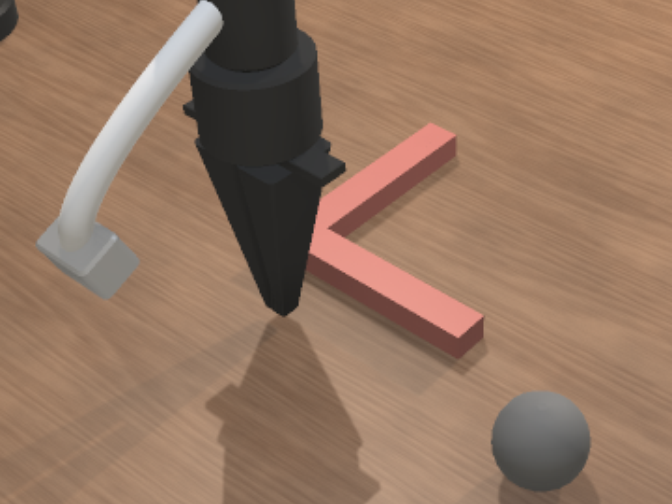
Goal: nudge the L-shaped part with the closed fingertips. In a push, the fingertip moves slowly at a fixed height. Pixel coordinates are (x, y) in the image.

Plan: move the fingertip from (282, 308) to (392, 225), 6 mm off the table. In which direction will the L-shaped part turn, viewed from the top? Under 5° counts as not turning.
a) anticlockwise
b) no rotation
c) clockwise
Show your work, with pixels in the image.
In the image, it goes mostly right.
The center of mass is at (378, 234).
The push's line passes through the center of mass.
Pushing right, through the center of mass, slides it with almost no turn.
Answer: b
